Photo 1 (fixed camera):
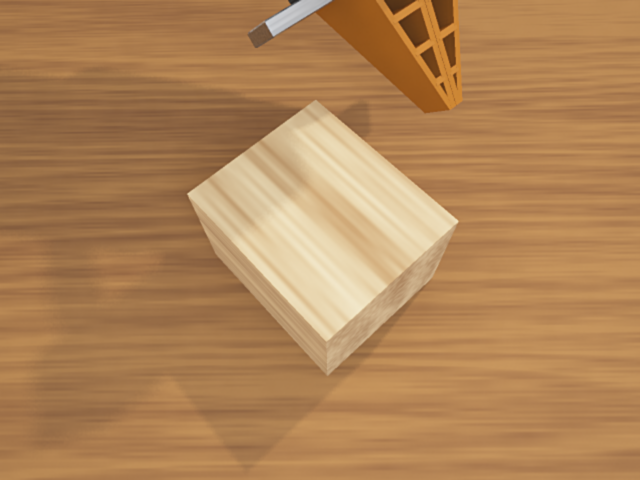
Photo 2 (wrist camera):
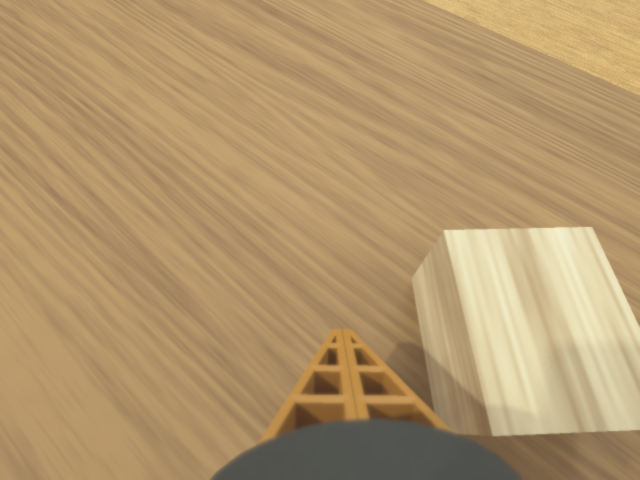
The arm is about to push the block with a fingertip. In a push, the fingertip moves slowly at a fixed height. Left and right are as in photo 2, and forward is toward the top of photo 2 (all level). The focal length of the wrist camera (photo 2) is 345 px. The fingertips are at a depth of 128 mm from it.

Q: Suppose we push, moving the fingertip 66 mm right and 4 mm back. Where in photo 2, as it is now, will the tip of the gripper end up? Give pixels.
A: [519, 358]

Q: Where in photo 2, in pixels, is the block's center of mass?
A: [512, 333]

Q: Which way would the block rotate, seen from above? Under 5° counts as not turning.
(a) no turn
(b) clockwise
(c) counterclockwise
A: c

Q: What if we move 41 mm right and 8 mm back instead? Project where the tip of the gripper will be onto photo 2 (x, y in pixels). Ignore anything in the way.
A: [454, 370]

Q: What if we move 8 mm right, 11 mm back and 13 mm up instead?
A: [368, 375]
